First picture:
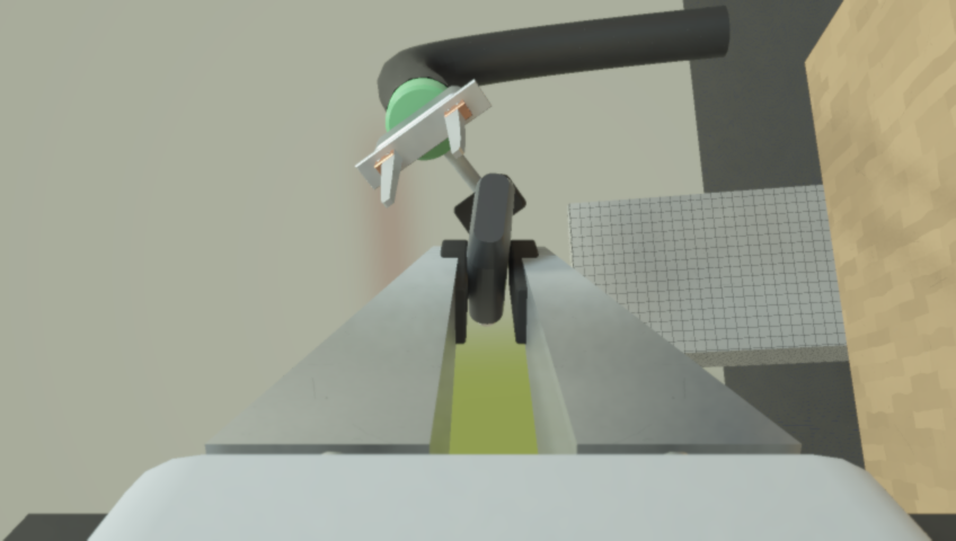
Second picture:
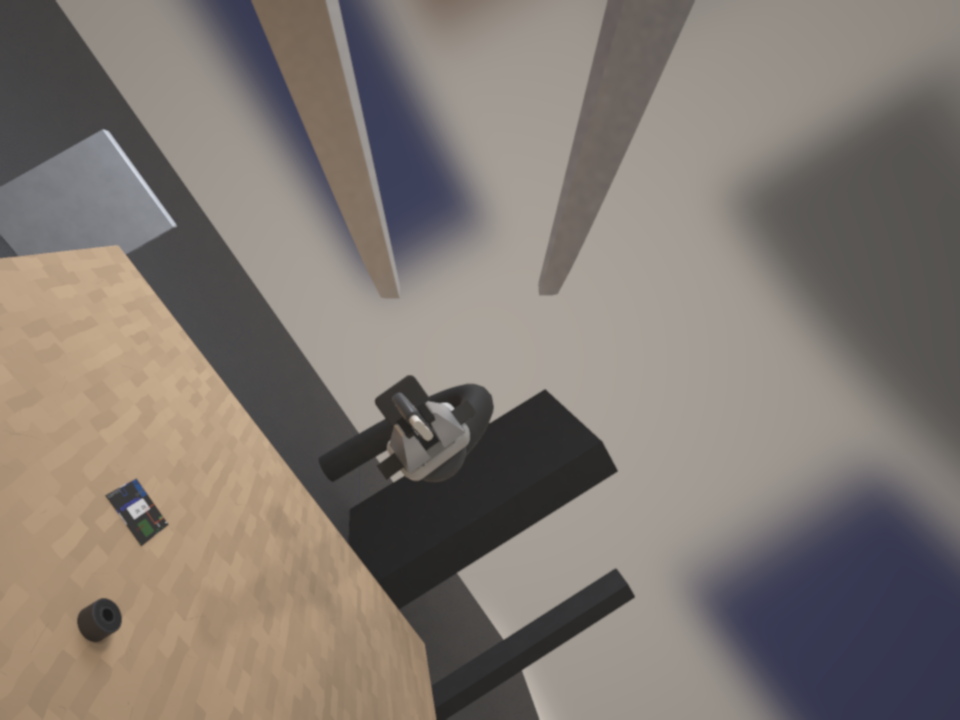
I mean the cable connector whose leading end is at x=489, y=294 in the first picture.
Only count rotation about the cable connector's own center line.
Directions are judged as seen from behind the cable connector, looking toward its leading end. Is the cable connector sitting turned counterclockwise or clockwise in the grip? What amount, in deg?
clockwise, 6°
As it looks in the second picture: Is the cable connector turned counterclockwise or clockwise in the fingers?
counterclockwise
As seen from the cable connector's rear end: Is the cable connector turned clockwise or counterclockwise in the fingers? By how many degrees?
clockwise, 6°
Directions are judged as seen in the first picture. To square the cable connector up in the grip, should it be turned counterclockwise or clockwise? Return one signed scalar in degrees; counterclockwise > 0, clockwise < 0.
6
